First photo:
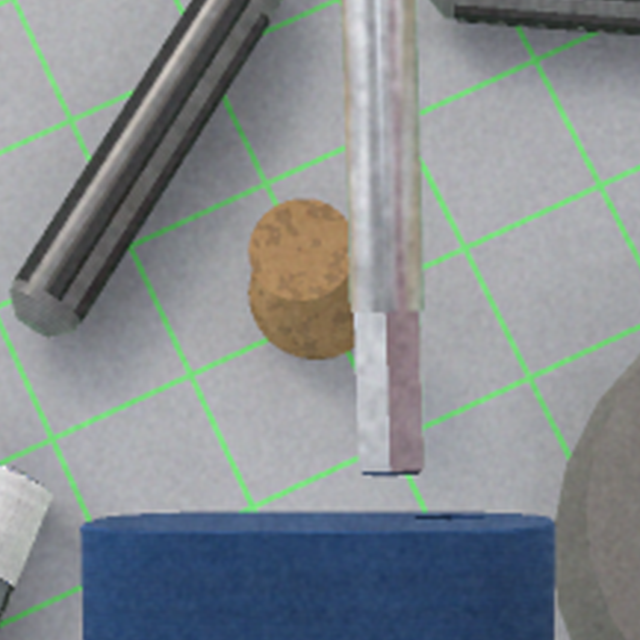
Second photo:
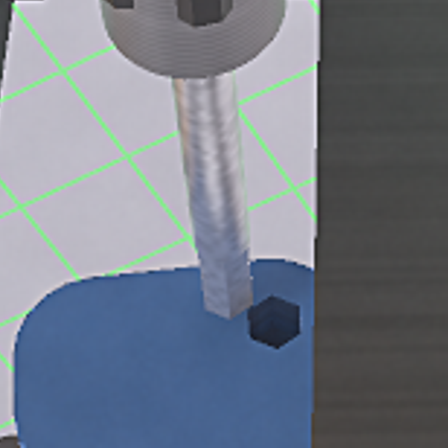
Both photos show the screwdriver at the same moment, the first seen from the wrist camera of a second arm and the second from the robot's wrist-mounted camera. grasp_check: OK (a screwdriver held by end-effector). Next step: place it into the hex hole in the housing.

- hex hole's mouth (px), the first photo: [450, 517]
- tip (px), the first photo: [392, 473]
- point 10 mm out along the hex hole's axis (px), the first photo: [449, 355]
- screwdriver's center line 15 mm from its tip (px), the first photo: [385, 229]
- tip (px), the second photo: [228, 296]
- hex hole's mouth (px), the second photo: [274, 321]
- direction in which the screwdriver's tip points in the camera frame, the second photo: [0.01, 0.65, 0.76]
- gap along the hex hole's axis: 2.7 mm
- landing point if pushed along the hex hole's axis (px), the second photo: [229, 311]
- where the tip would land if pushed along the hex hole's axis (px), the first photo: [392, 516]
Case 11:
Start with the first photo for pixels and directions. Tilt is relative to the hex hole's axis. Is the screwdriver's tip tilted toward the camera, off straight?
No.
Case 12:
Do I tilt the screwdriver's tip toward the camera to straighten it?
Yes.
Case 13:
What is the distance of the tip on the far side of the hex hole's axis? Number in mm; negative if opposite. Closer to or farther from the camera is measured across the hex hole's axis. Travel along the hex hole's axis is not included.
1.5
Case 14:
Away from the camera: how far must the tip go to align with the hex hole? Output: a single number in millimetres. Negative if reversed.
-1.5
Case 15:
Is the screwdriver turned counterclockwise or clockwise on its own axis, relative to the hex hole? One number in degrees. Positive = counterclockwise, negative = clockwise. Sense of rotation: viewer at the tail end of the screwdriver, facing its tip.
-0.5
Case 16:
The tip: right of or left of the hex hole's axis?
left
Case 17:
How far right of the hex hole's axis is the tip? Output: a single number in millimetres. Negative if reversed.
-3.6
